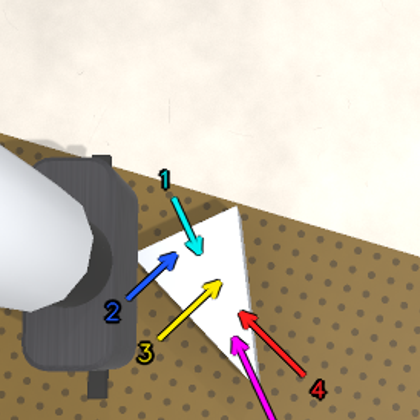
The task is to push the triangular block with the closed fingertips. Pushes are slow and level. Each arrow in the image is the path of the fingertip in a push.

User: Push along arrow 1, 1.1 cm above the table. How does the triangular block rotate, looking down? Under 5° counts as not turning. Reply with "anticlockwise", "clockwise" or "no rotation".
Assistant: no rotation

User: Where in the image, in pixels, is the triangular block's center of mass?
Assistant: (212, 285)

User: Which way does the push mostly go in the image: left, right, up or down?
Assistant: down

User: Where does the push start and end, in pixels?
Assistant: From (174, 199) to (198, 252)
